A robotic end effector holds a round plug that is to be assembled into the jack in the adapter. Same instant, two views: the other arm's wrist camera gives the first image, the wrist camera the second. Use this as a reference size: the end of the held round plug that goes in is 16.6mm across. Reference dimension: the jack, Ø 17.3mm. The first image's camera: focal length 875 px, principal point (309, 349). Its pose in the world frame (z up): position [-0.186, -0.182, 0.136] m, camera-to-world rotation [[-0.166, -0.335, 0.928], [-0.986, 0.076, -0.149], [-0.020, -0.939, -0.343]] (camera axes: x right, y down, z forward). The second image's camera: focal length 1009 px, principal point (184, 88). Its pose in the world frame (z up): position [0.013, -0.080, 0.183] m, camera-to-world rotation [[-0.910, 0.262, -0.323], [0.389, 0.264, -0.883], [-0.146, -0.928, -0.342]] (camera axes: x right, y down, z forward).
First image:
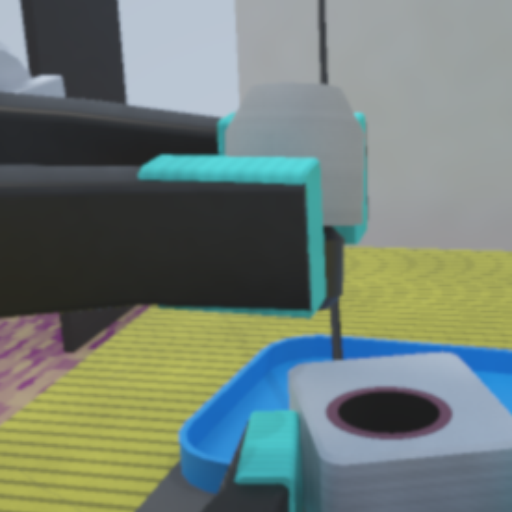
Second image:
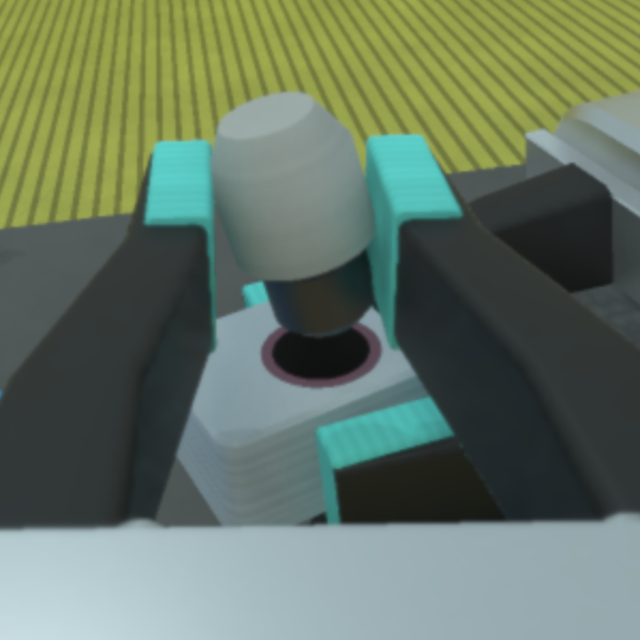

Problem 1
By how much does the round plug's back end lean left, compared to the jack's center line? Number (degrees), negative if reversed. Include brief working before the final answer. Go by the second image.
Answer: Leading end at (329, 313)
30 mm back along its center line: (275, 145)
If it were straight, that would be at (312, 137)
The difference has a component of 37.5 px left
At about 6.88 px/mm, that's 37.5 / 6.88 = 5.5 mm
Its back end leans asin(5.5 / 30) = 11° that way, so its leading end points right
So: 11
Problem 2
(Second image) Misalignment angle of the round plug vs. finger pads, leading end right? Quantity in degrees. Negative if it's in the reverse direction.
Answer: 16
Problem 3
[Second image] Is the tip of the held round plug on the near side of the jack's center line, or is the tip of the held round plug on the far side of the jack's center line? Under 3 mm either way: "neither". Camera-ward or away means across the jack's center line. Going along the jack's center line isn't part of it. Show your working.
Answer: The second image: leading end at (329, 313), jack at (320, 350)
The first image: leading end at (292, 307), jack at (388, 411)
Let g be the gap along the axis, d the offset away from the second image's camera, and s the offset to the right in the second image
s ≈ 2.0 mm
In the second image it looks 5.5 mm out along the axis: 0.82 g + 0.57 d = 5.5
In the first image it looks -16.0 mm across the axis (right is positive): 0.98 d - 0.22 s = -16.0
Solving: g = 17.7 mm, d = -15.9 mm
So: Near side
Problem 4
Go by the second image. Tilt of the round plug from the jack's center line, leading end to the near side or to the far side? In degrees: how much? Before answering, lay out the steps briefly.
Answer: If it were straight, the round plug would be seen about 57° from end-on
It's seen about 56° from end-on
Its back end leans 57 - 56 = 1° to the near side, so its leading end points to the far side
So: 1 degree to the far side
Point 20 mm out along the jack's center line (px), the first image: (390, 298)
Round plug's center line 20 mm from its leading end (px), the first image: (294, 184)
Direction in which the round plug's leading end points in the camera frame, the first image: [-0.02, 0.98, 0.18]
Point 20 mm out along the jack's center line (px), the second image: (310, 250)
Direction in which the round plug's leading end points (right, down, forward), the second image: [0.31, 0.89, 0.33]
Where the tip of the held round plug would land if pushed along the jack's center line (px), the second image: (338, 407)
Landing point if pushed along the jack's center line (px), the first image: (295, 406)
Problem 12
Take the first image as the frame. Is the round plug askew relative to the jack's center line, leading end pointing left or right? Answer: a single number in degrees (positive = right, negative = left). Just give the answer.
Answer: -2
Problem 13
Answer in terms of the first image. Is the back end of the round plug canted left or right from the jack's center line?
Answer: Right
